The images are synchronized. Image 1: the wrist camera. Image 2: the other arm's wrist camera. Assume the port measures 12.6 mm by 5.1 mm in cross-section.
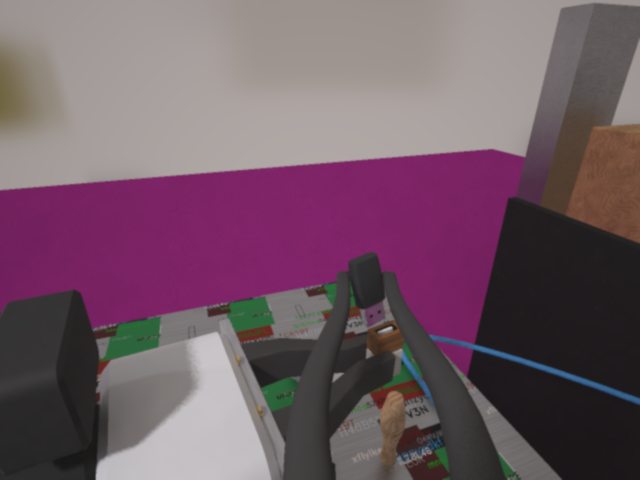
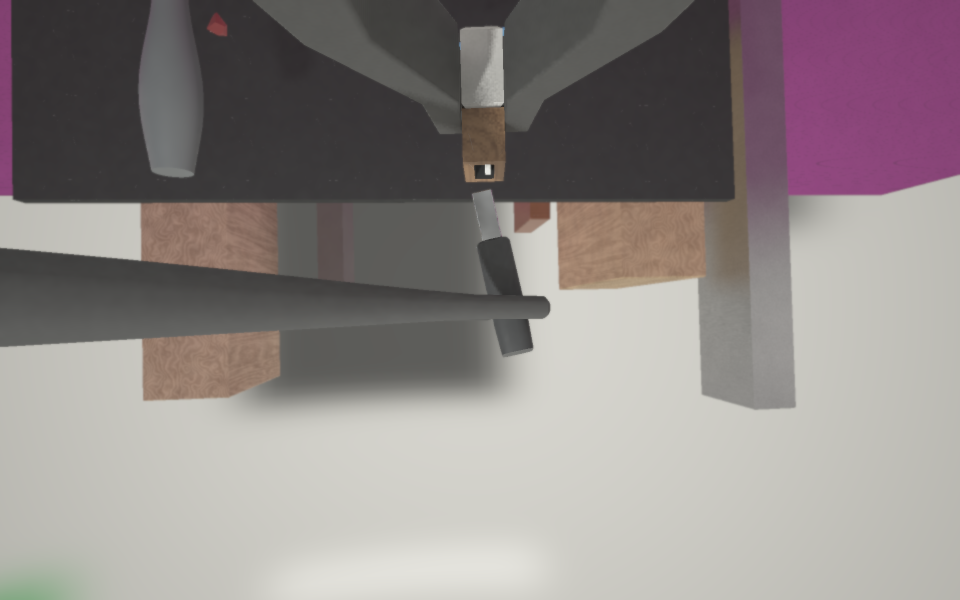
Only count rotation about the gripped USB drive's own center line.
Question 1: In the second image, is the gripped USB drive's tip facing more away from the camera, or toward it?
Away

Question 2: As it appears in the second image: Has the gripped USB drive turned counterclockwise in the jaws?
Yes
